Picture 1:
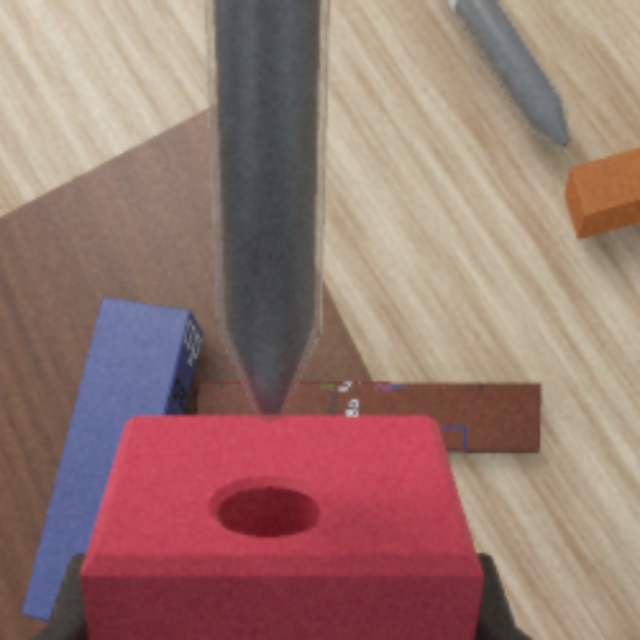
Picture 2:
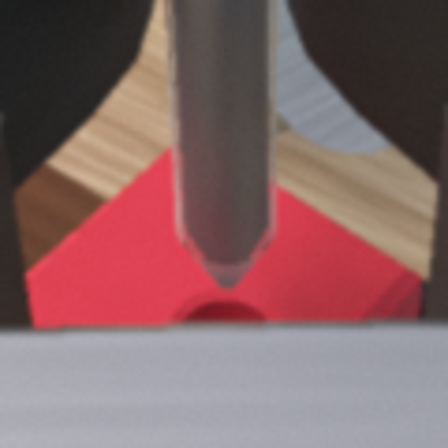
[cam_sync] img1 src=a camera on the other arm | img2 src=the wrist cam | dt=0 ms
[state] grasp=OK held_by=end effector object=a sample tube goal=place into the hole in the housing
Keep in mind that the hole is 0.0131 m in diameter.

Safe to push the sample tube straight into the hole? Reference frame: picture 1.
Yes. It's lined up and straight, so slide it straight in.
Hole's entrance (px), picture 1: (269, 505)
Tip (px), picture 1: (270, 416)
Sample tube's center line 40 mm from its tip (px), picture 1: (267, 13)
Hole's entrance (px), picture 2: (225, 339)
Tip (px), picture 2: (227, 279)
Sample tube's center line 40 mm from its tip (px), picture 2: (221, 38)
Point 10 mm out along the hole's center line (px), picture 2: (224, 289)
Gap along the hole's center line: 12.0 mm
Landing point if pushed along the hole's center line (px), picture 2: (229, 339)
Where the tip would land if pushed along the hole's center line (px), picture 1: (270, 506)
